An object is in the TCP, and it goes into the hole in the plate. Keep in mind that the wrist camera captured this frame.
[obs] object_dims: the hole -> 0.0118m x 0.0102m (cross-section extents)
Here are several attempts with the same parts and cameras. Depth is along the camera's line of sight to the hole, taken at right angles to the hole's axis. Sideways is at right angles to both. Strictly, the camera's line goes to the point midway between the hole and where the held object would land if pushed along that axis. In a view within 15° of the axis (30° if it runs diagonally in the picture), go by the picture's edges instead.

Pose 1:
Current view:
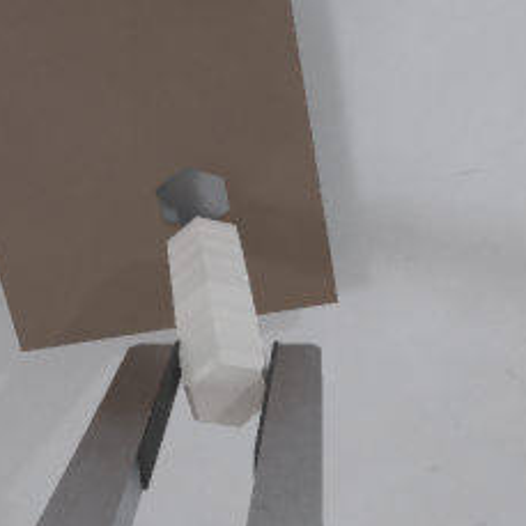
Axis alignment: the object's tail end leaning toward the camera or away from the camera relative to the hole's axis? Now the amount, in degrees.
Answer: away, 2°
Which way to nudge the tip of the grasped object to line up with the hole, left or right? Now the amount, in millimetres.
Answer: left, 2.3 mm
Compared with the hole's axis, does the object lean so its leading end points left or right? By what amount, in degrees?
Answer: left, 7°

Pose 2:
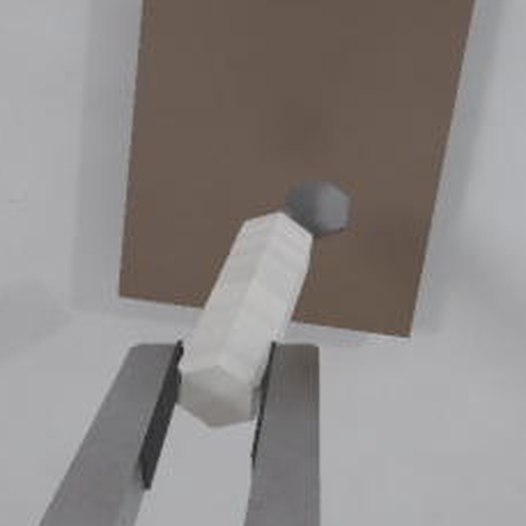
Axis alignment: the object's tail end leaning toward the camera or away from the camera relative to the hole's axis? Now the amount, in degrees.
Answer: away, 8°
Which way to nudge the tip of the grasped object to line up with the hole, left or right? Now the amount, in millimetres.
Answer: right, 5.1 mm
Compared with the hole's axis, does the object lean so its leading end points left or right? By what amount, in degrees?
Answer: right, 6°

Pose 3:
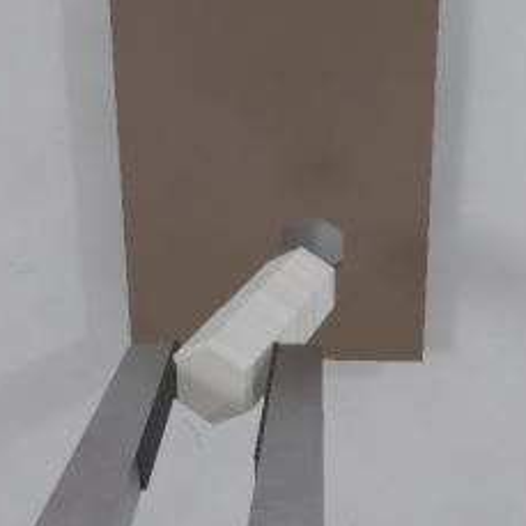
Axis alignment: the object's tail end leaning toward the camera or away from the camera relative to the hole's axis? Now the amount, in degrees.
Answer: toward, 4°
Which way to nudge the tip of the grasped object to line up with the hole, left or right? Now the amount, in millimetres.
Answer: right, 0.7 mm
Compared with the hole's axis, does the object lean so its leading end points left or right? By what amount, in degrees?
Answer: right, 15°

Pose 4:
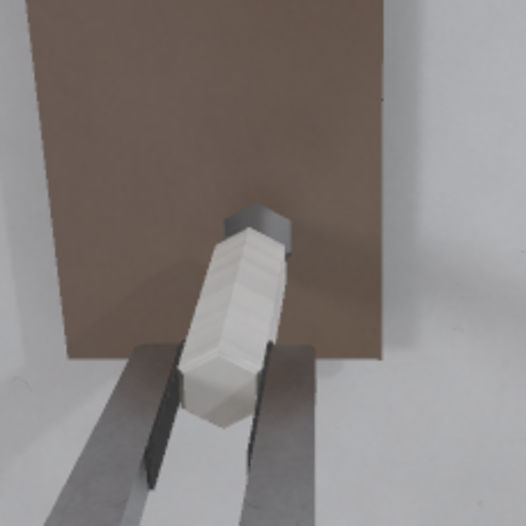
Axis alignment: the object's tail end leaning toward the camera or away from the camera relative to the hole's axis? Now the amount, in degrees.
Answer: 0°
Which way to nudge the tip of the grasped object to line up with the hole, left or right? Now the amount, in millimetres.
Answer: 0.0 mm
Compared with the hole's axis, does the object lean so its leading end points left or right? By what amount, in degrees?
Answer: 0°

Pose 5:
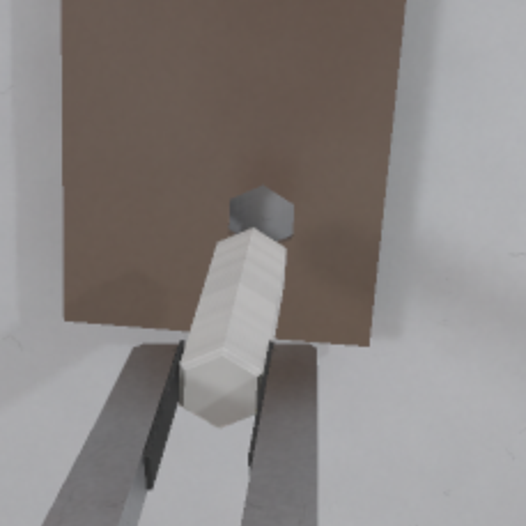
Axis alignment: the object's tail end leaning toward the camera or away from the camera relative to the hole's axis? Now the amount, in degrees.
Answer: 0°
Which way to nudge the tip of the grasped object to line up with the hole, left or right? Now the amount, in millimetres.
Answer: 0.0 mm
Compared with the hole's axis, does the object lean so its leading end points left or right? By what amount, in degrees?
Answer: 0°

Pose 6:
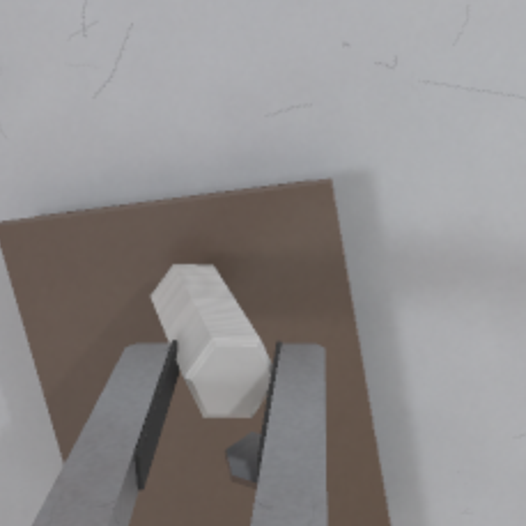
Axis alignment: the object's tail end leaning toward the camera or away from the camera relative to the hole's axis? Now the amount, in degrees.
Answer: toward, 14°
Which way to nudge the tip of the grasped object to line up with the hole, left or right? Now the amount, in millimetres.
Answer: right, 16.1 mm
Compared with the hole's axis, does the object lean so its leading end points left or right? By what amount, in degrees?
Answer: left, 15°

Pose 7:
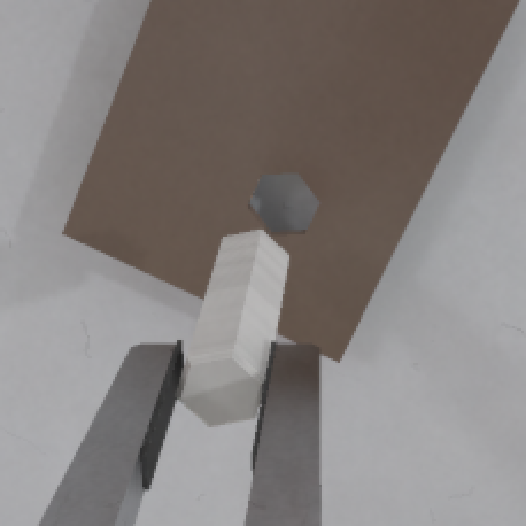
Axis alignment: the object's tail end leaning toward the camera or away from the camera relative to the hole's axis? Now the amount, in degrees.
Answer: 0°
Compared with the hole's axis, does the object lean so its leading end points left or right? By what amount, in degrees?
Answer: left, 8°

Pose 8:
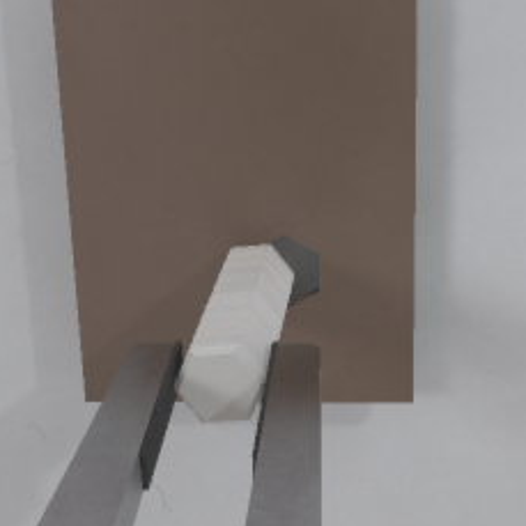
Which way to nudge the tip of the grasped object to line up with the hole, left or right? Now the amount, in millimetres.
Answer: right, 3.9 mm
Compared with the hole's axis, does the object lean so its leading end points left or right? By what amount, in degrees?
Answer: right, 1°
